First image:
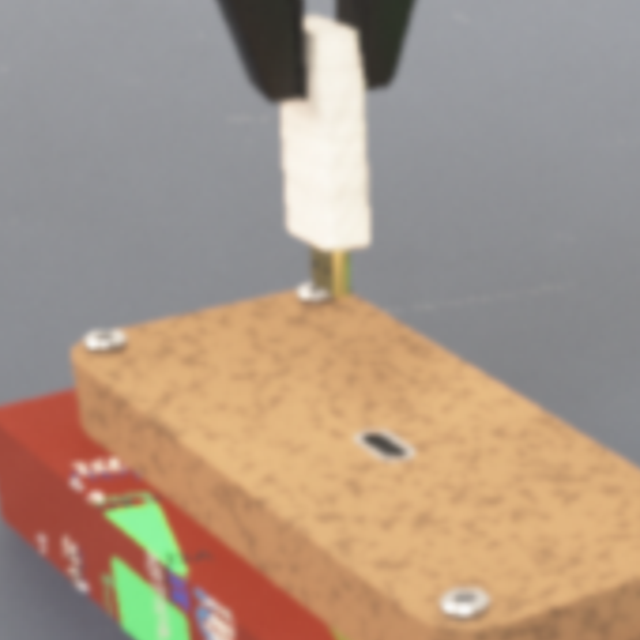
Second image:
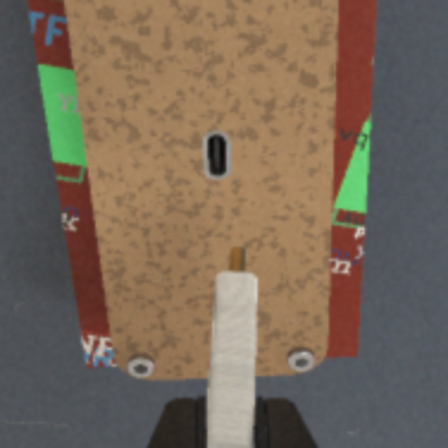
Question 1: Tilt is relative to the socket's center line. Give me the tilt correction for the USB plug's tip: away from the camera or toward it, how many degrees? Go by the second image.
Away from the camera, 4°
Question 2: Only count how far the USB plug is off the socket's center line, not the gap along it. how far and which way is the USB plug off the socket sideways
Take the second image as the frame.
2 mm right
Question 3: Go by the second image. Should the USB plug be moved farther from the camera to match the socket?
No
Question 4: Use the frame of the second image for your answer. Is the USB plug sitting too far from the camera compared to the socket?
Yes
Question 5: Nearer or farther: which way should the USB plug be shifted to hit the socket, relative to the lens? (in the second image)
Nearer
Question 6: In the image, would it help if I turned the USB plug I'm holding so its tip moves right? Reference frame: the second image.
No
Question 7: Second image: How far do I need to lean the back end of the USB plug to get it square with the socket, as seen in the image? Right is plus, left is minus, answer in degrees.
5°
